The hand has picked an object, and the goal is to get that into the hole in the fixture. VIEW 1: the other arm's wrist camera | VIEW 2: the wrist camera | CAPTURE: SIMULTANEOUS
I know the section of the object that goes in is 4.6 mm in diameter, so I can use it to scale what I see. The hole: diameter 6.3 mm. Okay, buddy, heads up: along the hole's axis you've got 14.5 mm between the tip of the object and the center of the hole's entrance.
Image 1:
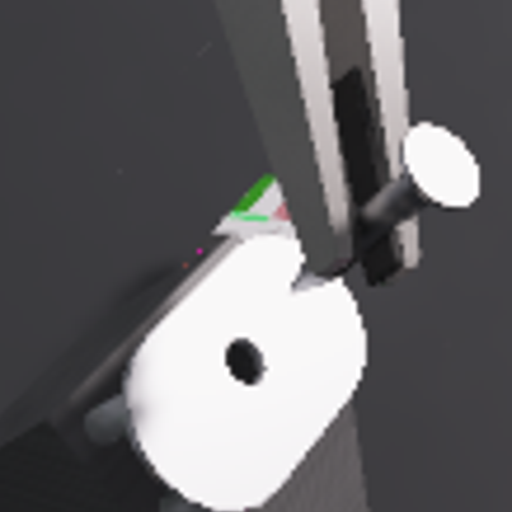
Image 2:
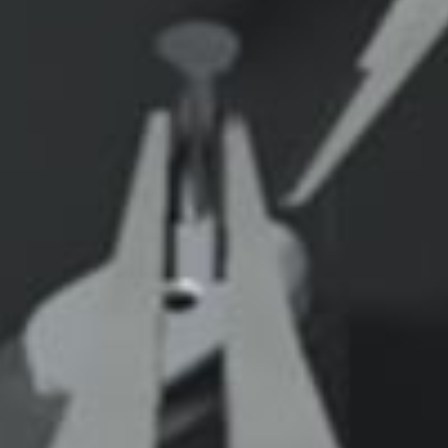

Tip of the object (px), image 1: x=290, y=292
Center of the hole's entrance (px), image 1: x=245, y=361
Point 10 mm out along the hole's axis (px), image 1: x=292, y=335
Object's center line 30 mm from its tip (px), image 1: x=435, y=171
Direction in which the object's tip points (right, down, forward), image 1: [-0.57, 0.48, 0.67]
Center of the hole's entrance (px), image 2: x=179, y=298
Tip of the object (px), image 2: x=194, y=233
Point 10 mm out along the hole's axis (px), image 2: x=173, y=244
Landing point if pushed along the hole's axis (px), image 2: x=202, y=312
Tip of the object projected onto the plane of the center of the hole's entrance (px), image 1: x=222, y=332
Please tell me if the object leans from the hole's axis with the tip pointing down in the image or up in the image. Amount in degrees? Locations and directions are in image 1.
Down, 6°
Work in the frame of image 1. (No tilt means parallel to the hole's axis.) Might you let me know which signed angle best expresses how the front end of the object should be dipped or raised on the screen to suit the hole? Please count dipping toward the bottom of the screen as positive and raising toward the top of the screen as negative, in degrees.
-6°
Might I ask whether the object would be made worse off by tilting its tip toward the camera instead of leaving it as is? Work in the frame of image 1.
No
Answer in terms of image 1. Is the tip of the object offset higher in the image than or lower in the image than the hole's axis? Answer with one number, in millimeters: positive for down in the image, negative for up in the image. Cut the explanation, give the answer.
-5
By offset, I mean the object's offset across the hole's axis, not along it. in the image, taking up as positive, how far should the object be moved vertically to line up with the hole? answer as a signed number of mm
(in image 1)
-5 mm
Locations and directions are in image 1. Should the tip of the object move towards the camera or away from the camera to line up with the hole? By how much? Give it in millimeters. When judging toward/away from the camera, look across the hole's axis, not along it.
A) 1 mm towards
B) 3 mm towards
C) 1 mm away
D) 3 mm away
C
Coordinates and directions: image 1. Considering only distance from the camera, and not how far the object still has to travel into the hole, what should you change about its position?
Move it farther from the camera
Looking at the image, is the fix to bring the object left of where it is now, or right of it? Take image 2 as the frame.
The fix is to bring it left.
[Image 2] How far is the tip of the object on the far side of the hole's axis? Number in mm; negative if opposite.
-4
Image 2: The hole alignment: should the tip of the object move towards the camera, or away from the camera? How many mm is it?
Away, 4 mm
